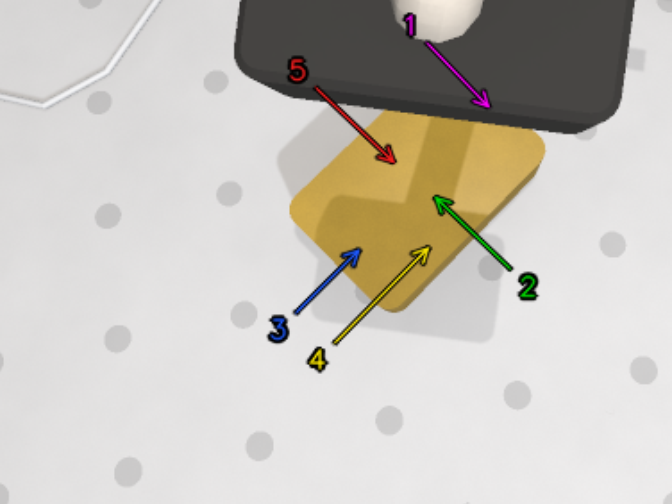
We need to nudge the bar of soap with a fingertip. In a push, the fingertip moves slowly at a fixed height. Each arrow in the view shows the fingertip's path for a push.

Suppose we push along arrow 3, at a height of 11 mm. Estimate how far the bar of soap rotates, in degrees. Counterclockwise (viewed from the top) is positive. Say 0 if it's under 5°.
0
